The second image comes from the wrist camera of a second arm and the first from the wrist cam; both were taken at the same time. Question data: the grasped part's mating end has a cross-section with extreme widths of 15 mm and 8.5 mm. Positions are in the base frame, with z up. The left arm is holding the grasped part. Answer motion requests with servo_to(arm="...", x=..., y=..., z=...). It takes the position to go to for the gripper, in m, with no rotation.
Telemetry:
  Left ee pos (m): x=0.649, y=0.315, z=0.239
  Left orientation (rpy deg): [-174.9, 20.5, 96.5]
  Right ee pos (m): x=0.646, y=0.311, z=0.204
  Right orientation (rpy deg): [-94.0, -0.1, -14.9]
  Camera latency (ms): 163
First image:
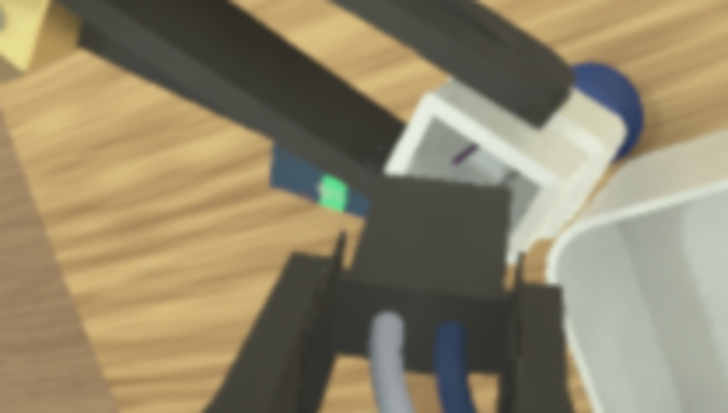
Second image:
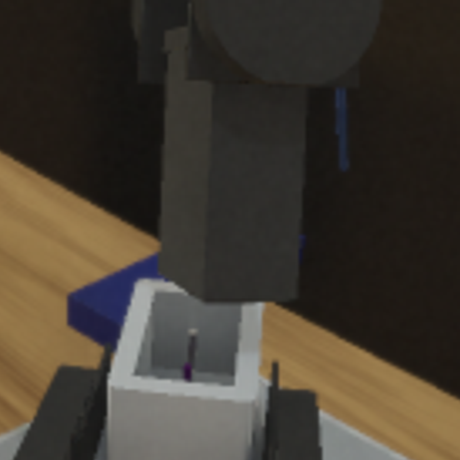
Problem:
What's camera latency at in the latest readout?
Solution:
163 ms

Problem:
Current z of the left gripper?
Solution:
0.239 m
